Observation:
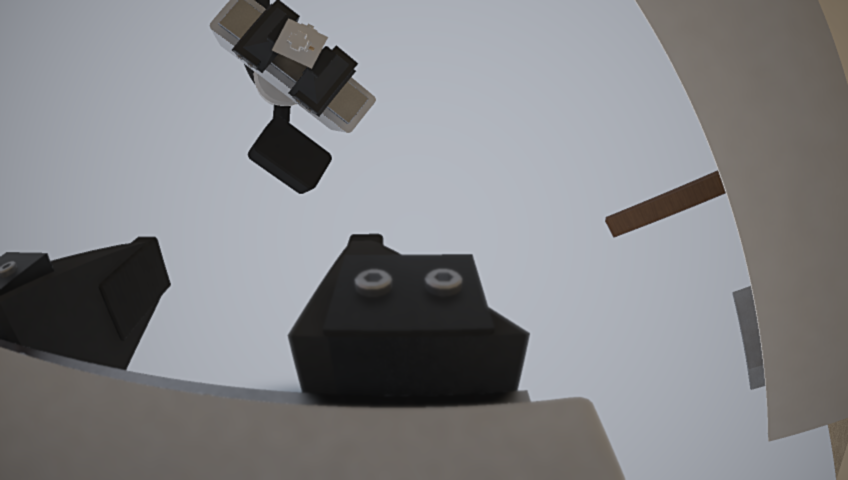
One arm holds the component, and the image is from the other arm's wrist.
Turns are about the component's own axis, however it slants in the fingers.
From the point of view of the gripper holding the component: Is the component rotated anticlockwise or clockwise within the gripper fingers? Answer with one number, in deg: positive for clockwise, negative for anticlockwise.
+13.0
